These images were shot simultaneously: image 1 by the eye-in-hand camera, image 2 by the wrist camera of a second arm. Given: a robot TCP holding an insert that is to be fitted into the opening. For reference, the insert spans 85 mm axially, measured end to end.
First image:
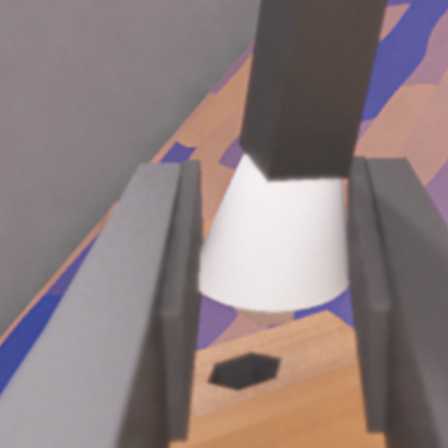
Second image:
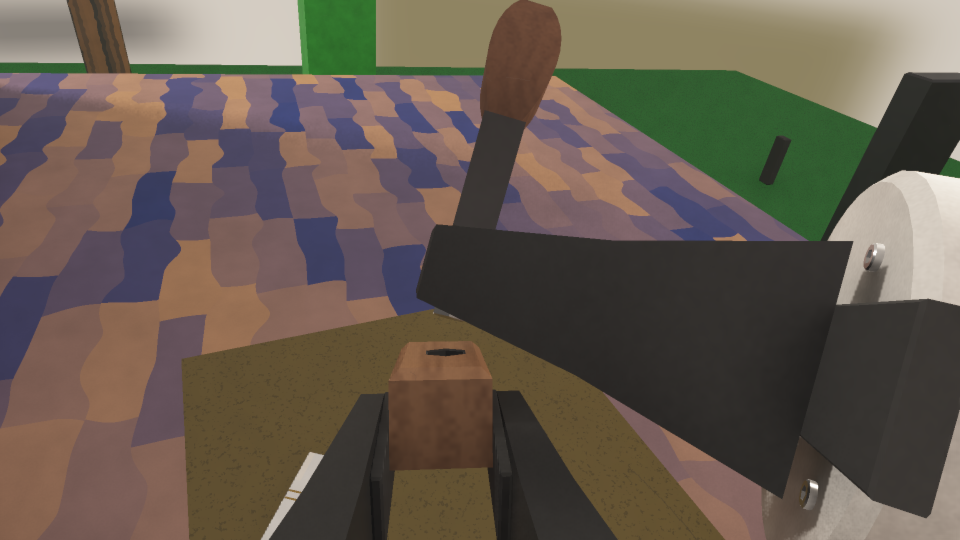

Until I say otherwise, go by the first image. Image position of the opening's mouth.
(244, 370)
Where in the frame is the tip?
(265, 307)
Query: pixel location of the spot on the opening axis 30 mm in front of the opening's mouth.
(217, 149)
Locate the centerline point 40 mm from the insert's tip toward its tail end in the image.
(318, 25)
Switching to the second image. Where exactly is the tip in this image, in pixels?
(448, 317)
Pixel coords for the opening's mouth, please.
(445, 352)
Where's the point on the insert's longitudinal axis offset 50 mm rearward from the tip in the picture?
(500, 132)
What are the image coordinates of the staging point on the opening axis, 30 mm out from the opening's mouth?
(444, 226)
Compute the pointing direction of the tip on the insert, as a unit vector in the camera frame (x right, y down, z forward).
[-0.26, 0.95, -0.17]
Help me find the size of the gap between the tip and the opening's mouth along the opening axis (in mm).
7.8 mm
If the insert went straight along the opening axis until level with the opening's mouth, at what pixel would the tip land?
(448, 349)
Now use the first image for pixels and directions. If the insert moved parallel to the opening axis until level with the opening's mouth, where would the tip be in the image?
(272, 364)
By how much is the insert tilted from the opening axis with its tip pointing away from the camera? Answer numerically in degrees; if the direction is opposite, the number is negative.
13
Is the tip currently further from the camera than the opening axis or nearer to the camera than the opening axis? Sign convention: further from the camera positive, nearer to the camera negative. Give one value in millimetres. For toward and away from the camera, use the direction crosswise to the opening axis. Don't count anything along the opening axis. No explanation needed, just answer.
0.5
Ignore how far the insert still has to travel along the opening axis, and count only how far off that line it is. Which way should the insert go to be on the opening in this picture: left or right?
left
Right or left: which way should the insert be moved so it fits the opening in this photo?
left
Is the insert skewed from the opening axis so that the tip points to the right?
No
